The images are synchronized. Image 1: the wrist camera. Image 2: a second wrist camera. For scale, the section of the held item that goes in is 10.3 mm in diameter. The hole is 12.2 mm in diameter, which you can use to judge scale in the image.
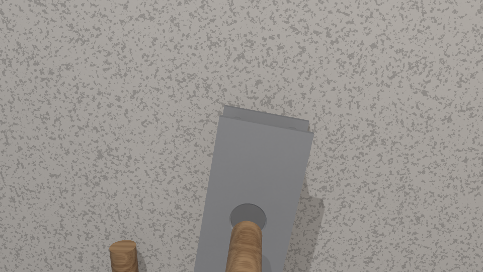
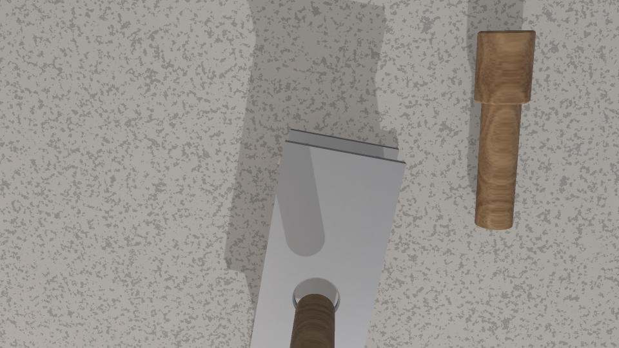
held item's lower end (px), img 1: [246, 235]
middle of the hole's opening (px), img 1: [247, 220]
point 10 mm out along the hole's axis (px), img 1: [246, 234]
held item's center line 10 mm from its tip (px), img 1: [245, 250]
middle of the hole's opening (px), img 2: [316, 299]
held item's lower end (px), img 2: [315, 311]
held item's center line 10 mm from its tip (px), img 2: [313, 332]
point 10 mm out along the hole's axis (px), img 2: [314, 317]
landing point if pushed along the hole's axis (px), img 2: [316, 296]
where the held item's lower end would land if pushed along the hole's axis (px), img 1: [247, 223]
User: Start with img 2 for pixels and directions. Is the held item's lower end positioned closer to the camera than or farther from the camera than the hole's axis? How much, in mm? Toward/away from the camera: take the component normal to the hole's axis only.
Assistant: 1 mm closer
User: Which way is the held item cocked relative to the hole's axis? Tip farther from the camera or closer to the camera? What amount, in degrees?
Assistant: 0°
